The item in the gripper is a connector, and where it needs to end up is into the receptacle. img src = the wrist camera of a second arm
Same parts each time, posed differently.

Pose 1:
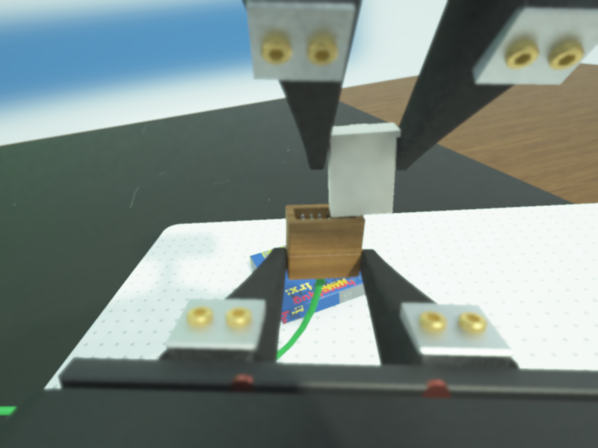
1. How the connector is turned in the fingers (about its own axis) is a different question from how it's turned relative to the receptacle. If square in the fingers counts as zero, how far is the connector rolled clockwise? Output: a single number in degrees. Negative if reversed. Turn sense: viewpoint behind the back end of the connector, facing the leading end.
0
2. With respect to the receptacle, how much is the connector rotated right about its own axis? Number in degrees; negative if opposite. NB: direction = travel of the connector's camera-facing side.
-4

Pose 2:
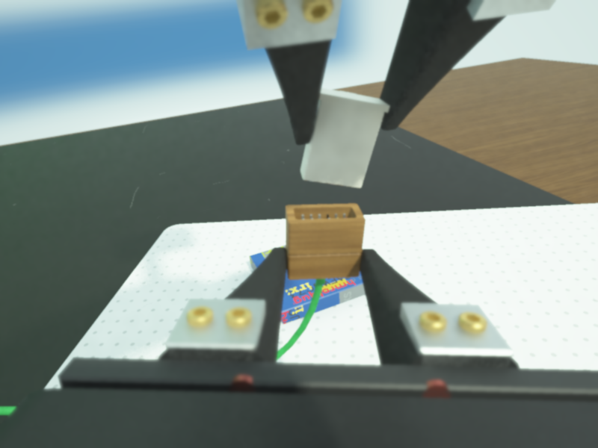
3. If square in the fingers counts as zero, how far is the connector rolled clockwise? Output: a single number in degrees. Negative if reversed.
6
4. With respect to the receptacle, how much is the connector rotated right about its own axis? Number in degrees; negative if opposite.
0

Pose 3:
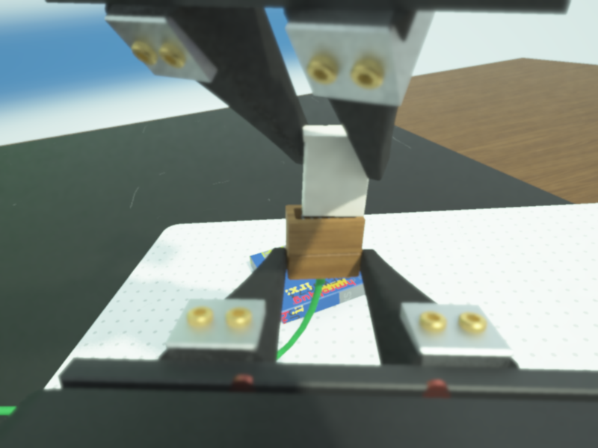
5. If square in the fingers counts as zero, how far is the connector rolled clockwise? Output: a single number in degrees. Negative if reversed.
-32
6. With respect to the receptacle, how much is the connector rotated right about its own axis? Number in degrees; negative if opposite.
-3

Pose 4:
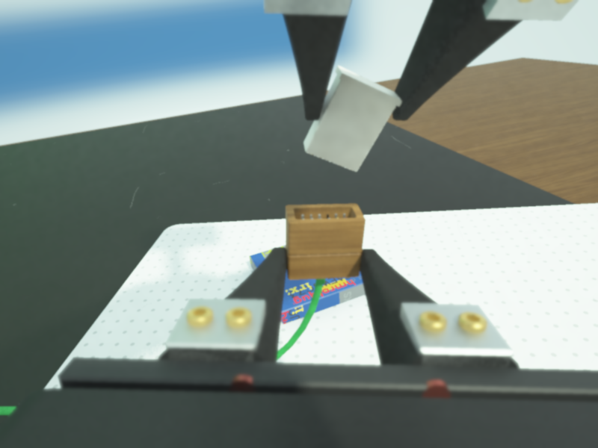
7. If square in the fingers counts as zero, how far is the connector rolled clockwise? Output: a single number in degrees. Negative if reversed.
2
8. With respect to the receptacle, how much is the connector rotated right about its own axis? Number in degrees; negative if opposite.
-1

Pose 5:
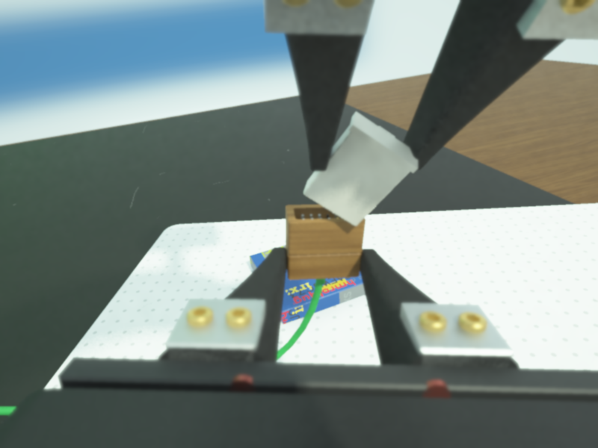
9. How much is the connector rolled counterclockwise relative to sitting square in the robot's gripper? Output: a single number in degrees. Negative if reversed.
-20
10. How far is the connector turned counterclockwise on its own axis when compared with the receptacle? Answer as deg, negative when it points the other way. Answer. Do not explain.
-15

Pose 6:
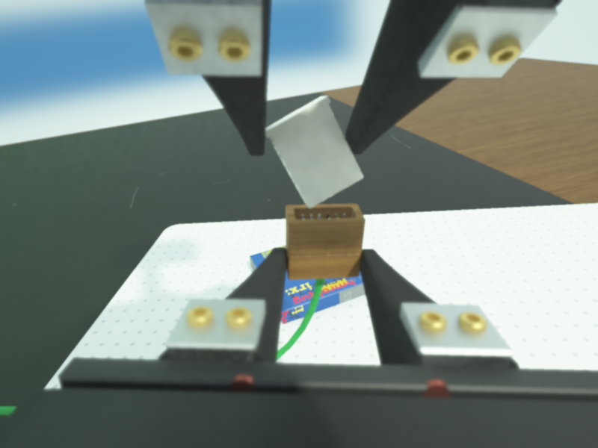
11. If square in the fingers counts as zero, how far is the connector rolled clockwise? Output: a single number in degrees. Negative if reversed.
-3
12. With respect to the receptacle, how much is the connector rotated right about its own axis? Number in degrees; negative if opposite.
7

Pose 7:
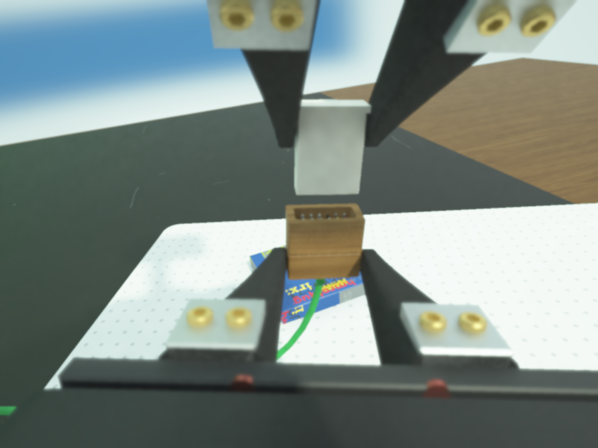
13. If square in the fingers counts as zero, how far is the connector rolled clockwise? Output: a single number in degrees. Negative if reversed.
0
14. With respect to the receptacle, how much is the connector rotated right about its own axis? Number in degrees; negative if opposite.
0

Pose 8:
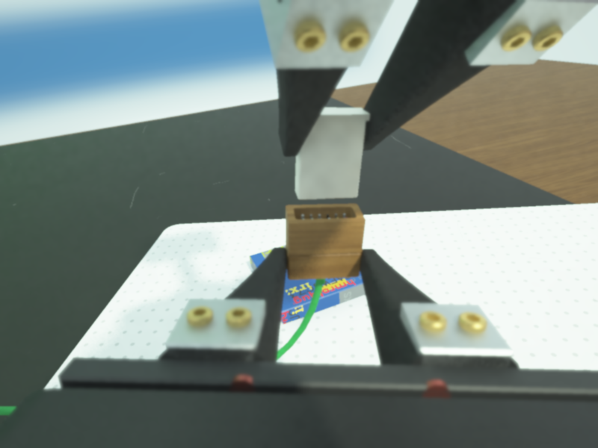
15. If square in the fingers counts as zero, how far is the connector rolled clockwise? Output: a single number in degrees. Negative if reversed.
9
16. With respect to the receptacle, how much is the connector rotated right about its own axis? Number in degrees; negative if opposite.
3
